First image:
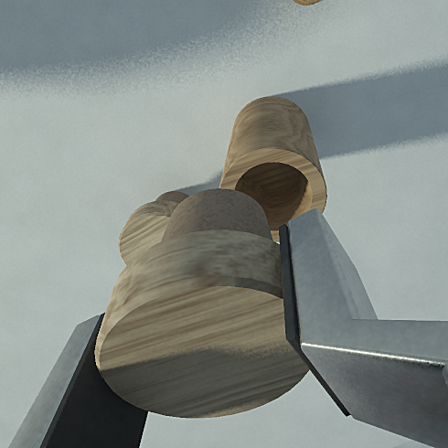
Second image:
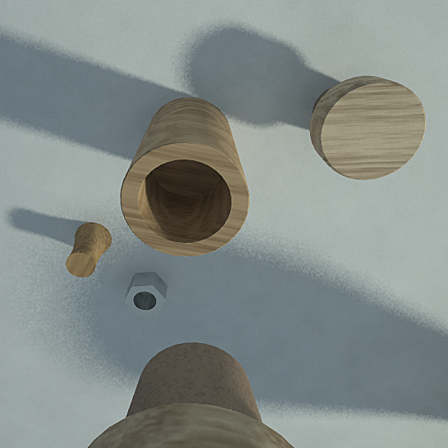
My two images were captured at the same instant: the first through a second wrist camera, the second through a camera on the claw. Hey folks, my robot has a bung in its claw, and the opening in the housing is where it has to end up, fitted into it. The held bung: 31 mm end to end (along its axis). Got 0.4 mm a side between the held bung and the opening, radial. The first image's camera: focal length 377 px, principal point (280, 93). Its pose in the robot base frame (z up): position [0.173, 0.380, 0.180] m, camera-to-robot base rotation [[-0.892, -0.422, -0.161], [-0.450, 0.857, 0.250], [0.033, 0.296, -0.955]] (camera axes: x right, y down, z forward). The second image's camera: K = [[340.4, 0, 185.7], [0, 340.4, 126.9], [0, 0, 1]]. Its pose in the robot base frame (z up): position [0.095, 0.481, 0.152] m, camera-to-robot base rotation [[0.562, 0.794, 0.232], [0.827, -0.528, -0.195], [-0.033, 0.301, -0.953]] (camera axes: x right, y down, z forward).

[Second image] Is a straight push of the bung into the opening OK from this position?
Not yet. Swing the bung's rear end 9 deg away from the camera, pivoting on its leading end. Move the bung 4 mm left and 22 mm toward the camera. Then guide it straight in.
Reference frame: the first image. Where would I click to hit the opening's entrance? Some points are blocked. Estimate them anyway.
(273, 197)
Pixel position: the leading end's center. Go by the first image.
(218, 227)
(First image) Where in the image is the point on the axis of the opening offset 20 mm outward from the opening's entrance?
(273, 233)
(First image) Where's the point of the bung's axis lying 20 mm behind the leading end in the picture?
(215, 301)
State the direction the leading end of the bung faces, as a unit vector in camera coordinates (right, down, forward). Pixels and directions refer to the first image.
[-0.11, -0.43, 0.90]
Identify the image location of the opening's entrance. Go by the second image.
(184, 202)
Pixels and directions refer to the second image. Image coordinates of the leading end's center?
(193, 393)
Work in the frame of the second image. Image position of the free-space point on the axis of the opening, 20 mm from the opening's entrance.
(181, 243)
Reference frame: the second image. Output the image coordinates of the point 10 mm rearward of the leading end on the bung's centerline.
(193, 442)
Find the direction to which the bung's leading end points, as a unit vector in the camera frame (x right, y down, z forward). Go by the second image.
[0.03, -0.14, 0.99]
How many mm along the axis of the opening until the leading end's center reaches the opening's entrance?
40 mm
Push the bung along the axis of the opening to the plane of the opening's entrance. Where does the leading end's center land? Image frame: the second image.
(195, 263)
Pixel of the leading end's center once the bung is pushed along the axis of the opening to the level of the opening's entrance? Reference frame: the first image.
(233, 153)
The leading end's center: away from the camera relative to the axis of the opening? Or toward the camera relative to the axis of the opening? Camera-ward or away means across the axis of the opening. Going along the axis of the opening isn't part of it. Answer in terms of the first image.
Toward
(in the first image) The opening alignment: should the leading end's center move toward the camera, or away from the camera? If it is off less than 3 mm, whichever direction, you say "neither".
Away
